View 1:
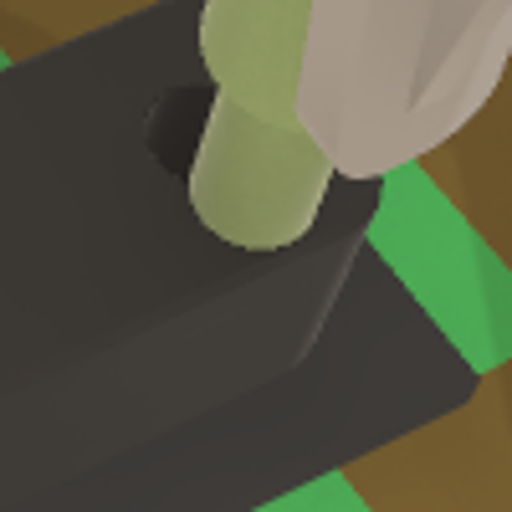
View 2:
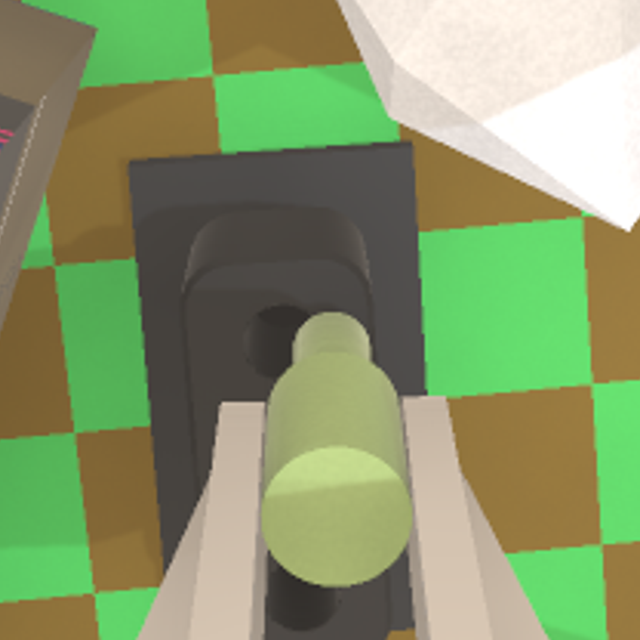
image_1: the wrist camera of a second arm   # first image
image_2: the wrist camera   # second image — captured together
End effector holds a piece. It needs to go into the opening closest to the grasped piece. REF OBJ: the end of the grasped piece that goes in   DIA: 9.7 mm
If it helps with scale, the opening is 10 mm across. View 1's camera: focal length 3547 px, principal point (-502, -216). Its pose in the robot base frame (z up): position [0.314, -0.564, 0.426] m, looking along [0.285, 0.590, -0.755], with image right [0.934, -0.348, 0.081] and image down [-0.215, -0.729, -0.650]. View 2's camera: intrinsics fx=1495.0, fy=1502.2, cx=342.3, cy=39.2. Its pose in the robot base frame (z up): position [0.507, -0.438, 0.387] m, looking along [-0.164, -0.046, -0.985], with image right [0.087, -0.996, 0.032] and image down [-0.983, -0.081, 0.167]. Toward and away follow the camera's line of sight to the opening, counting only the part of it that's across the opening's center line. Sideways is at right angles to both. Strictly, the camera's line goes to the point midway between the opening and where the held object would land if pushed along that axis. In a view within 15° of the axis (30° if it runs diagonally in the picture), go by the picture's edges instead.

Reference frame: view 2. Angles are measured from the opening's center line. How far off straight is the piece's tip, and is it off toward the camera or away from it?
2°, toward the camera
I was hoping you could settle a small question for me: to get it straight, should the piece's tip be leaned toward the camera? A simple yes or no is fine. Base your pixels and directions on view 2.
No
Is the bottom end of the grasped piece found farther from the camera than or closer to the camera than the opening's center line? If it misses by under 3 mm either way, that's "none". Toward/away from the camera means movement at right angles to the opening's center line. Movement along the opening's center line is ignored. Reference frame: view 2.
none
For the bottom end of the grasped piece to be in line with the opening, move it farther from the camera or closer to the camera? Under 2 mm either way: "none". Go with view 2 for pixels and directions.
none
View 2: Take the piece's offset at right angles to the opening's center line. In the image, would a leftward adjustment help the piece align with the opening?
Yes
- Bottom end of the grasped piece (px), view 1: (251, 197)
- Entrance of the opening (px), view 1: (210, 136)
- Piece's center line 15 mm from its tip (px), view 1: (293, 81)
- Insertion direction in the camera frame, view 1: [-0.08, 0.65, 0.76]
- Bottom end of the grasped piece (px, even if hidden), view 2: (331, 346)
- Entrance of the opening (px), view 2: (283, 343)
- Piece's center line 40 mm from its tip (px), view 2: (336, 506)
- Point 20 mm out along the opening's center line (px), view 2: (282, 407)
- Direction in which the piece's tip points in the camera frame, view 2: [-0.02, -0.20, 0.98]
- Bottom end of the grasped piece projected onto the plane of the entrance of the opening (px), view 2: (331, 345)
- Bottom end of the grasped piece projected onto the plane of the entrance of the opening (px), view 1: (250, 200)
